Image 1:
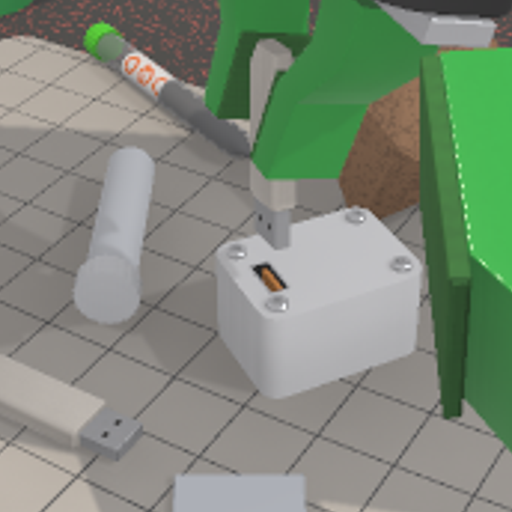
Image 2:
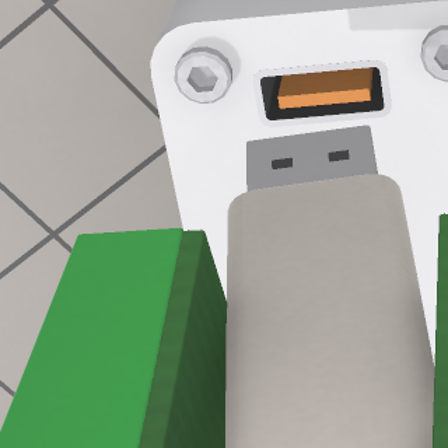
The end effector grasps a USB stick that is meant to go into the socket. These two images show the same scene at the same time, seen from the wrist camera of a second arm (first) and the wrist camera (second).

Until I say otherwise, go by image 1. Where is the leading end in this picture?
[272, 239]
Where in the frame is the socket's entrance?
[269, 277]
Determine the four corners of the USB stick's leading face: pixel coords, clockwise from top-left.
[254, 230], [269, 227], [290, 247], [274, 251]
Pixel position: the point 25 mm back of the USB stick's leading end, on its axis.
[273, 153]
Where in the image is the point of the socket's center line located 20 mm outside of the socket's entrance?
[269, 216]
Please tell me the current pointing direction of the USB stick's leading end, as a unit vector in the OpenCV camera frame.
[-0.01, 0.92, 0.39]
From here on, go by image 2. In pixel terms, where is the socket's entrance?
[322, 93]
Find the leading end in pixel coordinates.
[311, 152]
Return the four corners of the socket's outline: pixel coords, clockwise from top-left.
[259, 77], [379, 66], [384, 110], [266, 120]
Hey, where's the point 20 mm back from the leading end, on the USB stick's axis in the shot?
[321, 261]
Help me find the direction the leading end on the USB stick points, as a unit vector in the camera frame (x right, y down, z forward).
[-0.16, -0.52, 0.84]
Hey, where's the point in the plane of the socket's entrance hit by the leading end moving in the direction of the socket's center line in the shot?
[319, 99]
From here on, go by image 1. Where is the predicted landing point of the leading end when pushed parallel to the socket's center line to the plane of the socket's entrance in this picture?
[272, 277]
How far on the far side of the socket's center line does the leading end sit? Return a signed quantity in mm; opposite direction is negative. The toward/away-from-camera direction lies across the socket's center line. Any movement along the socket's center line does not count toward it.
0
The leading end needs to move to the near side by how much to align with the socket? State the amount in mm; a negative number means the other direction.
0
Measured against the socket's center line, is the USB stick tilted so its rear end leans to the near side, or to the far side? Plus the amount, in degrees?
7° to the far side
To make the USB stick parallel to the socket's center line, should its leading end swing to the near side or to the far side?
far side
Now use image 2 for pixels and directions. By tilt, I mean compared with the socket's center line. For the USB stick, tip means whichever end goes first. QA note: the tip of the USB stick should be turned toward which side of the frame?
Right
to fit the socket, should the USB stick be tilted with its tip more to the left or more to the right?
right
